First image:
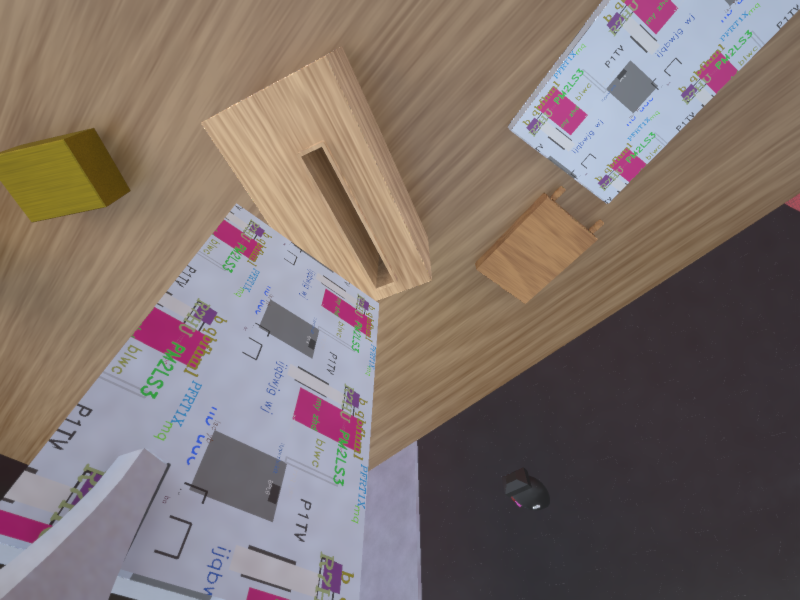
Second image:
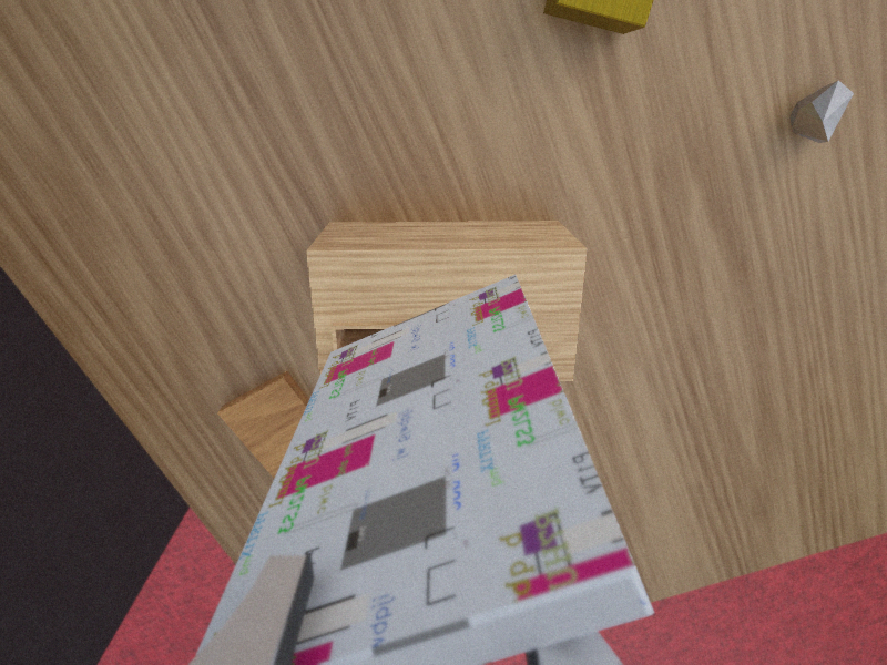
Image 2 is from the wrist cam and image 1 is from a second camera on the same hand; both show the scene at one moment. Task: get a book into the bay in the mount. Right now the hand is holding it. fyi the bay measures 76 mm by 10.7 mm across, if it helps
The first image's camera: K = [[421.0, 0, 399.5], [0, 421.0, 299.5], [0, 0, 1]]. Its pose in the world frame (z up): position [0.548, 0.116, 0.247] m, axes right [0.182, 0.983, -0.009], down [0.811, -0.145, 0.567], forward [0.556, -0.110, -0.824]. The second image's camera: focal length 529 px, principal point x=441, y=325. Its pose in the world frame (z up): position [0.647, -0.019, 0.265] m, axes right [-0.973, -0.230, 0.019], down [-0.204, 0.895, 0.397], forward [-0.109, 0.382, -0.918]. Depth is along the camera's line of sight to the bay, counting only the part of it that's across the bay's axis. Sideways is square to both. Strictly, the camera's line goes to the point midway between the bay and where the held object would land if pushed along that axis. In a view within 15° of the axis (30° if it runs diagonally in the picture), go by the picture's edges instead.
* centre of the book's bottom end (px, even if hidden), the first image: x=307, y=263
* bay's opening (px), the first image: x=351, y=224
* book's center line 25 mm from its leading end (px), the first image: x=296, y=296
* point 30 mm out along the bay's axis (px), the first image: x=344, y=254
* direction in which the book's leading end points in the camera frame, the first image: [0.00, -0.58, 0.81]
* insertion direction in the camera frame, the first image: [0.01, -0.57, 0.82]
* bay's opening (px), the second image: x=424, y=339
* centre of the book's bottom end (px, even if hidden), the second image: x=425, y=324
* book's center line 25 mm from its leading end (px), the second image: x=423, y=354
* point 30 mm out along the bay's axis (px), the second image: x=423, y=373
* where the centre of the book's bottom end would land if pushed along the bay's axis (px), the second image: x=426, y=299
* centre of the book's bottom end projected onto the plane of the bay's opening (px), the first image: x=317, y=237

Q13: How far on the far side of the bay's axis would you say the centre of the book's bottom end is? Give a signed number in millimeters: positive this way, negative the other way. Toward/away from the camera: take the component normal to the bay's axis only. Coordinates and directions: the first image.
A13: 12.3

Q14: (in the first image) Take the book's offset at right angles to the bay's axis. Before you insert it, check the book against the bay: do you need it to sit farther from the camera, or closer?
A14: Closer

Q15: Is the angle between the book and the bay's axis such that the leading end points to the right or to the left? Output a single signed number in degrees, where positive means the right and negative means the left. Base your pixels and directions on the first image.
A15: -0.9

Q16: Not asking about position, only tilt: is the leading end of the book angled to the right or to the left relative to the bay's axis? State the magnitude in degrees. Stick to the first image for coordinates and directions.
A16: 0.9° left

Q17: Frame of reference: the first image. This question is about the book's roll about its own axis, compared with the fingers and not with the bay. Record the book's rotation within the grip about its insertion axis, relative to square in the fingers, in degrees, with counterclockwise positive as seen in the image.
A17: +24.2°

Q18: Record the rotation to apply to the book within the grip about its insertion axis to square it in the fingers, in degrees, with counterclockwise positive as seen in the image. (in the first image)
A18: -24.2°

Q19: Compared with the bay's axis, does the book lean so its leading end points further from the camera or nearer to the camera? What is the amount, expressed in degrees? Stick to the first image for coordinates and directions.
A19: 1.0° nearer

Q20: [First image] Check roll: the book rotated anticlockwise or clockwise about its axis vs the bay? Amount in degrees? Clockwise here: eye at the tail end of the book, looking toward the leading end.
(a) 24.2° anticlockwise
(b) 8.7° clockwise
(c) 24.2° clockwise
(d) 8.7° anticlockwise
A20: a

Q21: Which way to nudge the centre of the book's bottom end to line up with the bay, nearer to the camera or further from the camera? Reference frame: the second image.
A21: further

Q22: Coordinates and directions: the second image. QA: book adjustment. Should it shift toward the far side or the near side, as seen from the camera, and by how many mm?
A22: Far side, 18.5 mm
